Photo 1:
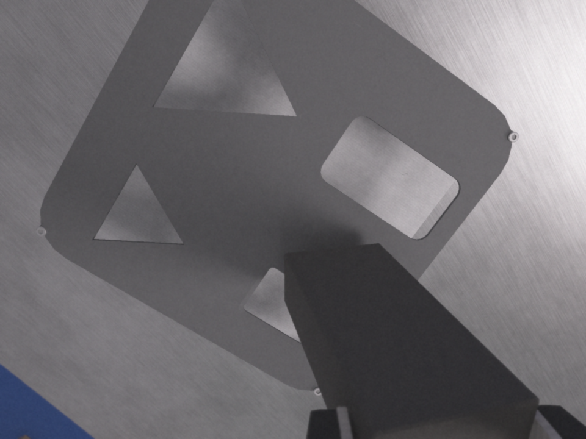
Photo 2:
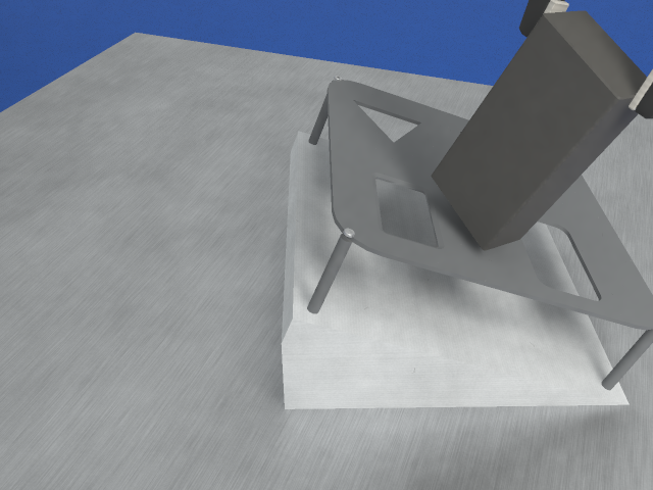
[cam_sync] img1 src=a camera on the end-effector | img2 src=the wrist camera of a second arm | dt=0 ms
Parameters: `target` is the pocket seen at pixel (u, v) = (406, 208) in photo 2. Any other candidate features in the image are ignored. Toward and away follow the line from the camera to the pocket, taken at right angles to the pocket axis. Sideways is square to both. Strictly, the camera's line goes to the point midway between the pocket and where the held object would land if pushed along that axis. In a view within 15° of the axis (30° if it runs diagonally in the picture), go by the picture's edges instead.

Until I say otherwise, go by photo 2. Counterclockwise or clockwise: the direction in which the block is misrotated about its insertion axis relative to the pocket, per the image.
counterclockwise
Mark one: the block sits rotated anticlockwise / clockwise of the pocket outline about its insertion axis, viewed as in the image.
anticlockwise
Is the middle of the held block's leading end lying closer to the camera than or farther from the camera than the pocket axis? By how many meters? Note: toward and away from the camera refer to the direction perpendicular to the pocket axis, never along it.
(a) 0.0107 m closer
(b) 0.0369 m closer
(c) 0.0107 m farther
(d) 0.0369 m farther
c
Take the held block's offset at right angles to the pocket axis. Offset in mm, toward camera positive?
-10.7 mm
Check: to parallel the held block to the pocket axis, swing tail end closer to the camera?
no
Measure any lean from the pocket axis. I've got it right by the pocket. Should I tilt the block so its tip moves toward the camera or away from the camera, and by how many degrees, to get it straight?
Tip toward the camera, 14°
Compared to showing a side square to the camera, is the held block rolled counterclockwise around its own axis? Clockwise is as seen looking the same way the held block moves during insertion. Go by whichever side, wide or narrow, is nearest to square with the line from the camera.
no
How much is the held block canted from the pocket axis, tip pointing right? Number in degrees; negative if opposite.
-6
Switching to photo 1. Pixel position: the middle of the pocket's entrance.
(296, 312)
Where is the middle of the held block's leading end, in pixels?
(332, 272)
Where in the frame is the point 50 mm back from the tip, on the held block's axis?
(388, 356)
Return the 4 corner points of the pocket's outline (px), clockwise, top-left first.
(271, 266), (350, 315), (319, 356), (241, 310)
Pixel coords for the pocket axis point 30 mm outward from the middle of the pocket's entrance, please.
(297, 350)
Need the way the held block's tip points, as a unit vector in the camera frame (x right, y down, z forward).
[-0.23, -0.36, 0.90]
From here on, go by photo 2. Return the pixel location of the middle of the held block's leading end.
(474, 207)
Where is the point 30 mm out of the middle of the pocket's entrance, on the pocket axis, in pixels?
(438, 146)
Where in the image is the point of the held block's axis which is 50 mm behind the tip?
(545, 120)
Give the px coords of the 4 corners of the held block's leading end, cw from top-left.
(431, 176), (467, 168), (519, 239), (483, 250)
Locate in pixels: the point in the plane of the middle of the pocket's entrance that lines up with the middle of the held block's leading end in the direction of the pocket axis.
(464, 225)
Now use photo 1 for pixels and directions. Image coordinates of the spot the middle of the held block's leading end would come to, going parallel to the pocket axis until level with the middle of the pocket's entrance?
(329, 264)
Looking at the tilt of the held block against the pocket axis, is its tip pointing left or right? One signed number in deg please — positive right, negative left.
-11
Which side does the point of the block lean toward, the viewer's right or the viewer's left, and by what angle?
The viewer's left, 11°
